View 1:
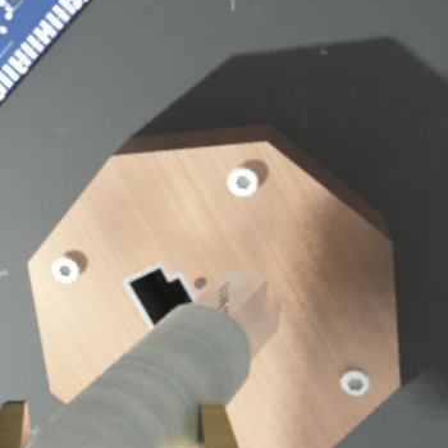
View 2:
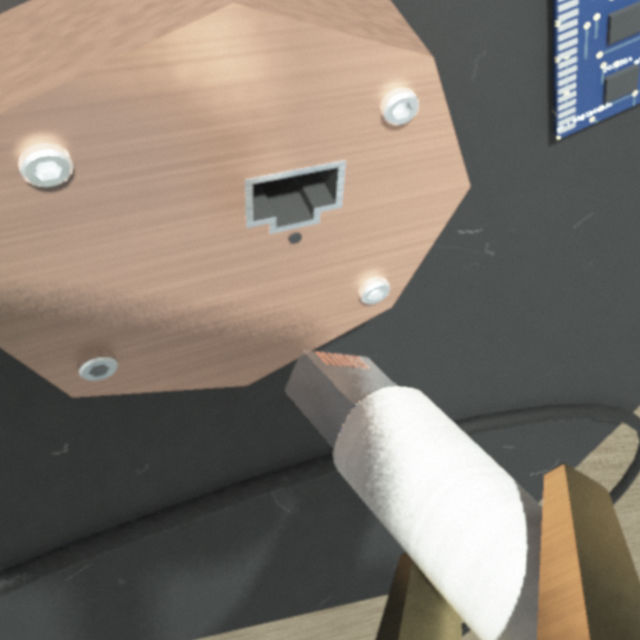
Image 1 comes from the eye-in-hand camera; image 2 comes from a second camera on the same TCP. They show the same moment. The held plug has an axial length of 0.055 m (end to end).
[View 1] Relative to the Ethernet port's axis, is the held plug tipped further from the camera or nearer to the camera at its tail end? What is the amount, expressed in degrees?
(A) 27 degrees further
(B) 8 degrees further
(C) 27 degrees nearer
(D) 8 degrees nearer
B
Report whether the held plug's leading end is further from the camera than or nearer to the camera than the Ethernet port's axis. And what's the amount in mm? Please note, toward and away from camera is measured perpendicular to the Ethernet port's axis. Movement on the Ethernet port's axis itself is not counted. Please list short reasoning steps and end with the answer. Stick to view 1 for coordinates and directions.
View 1: leading end at (248, 305), Ethernet port at (159, 301)
View 2: leading end at (326, 372), Ethernet port at (295, 194)
Let g be the gap along the axis, d the offset away from view 1's camera, and s the offset to the right in view 1
s ≈ 15.0 mm
In view 1 it looks -4.9 mm out along the axis: 0.43 g + 0.9 d - 0.1 s = -4.9
In view 2 it looks 24.6 mm out along the axis: 0.73 g - 0.61 d + 0.3 s = 24.6
Solving: g = 17.4 mm, d = -12.1 mm
Answer: nearer, 12.1 mm
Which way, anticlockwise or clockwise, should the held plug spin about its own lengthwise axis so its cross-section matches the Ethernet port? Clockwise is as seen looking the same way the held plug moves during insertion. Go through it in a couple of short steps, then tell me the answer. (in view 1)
Across its leading end, its midline runs from (223, 299) to (273, 311)
Matched to the Ethernet port, that would run from (226, 312) to (270, 298)
So it's rolled about 30° clockwise
Answer: anticlockwise
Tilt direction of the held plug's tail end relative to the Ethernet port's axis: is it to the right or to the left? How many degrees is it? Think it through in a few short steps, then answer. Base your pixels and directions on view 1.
Leading end at (248, 305)
30 mm back along its center line: (159, 398)
If it were straight, that would be at (235, 402)
The difference has a component of 74.2 px to the left
At about 7.88 px/mm, that's 74.2 / 7.88 = 9.4 mm
Its tail end leans asin(9.4 / 30) = 18° that way, so its leading end points to the right
Answer: left, 18 degrees
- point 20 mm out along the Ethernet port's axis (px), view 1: (140, 349)
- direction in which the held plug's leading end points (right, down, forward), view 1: [0.53, -0.29, 0.80]
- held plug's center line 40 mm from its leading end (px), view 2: (495, 552)
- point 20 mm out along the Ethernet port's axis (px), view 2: (351, 298)
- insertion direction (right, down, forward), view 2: [-0.48, -0.71, 0.52]
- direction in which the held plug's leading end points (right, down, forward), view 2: [-0.61, -0.43, 0.66]
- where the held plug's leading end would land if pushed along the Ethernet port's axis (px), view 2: (284, 286)
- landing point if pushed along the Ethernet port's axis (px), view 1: (253, 266)
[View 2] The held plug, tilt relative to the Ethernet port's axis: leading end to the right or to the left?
left
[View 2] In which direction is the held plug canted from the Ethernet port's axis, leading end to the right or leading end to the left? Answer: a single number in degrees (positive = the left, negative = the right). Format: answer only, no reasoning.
12
